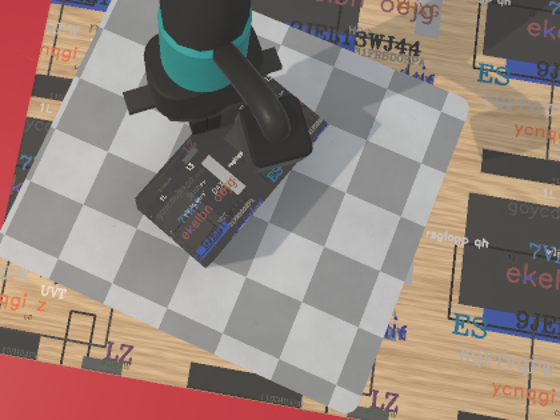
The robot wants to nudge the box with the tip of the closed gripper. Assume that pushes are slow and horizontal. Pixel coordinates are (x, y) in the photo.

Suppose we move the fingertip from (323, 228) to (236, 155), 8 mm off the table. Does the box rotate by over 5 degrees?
Yes.
